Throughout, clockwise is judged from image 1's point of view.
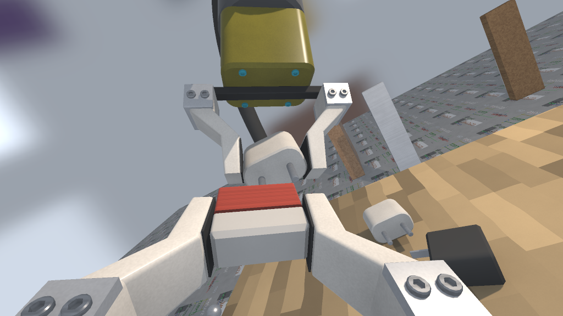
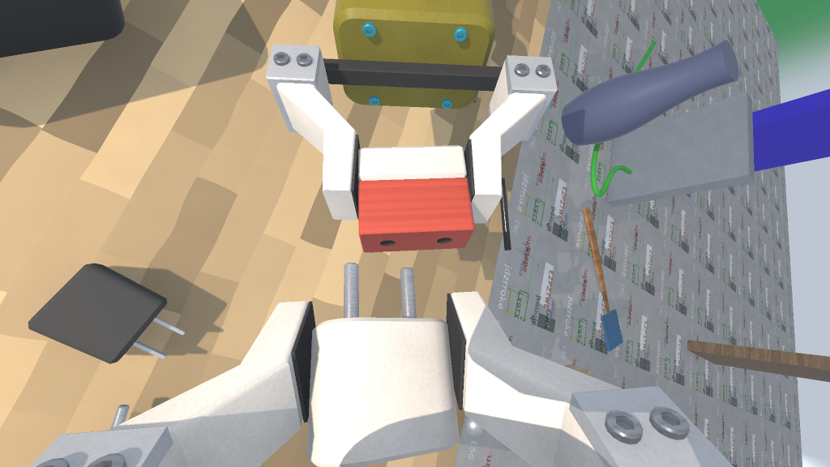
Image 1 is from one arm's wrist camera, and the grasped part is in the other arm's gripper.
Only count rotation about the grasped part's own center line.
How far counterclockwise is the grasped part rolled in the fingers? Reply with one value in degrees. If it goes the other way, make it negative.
25
